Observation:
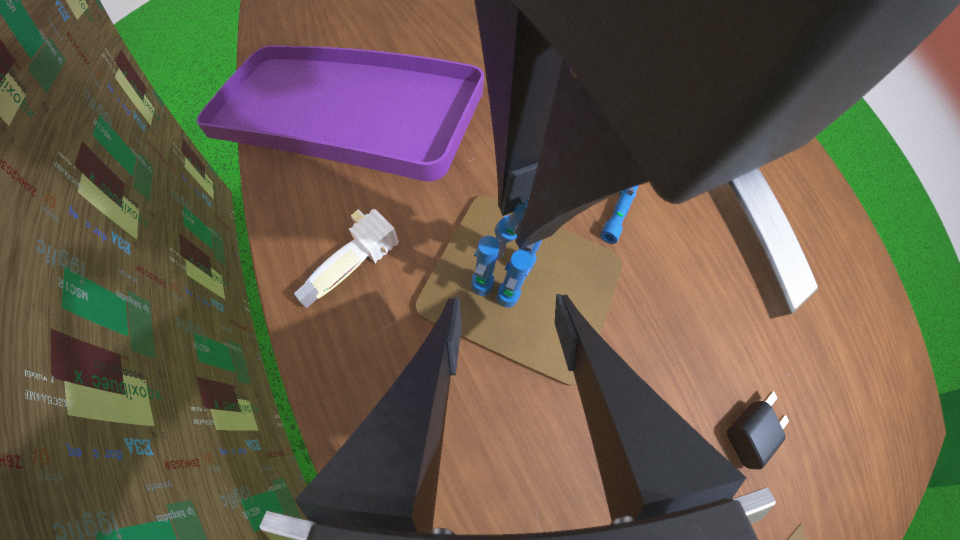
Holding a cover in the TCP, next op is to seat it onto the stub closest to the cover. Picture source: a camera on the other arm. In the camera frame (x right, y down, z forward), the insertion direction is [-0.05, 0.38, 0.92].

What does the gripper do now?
Tilt the cover's tail end 10 degrees to the left and 16 degrees further from the camera, pivoting on its bottom. Move the cover 1.3 mm to the left and 0.7 mm further from the camera. Then slide it straight on.
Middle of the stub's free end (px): [502, 236]
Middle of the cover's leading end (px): [506, 230]
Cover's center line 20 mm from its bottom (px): [515, 223]
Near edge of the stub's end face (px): [500, 241]
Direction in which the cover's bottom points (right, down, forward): [-0.16, 0.08, 0.98]
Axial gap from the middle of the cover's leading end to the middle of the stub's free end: 8.4 mm
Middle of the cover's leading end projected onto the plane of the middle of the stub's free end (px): [504, 238]
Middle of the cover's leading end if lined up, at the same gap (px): [503, 229]
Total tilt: 19 degrees
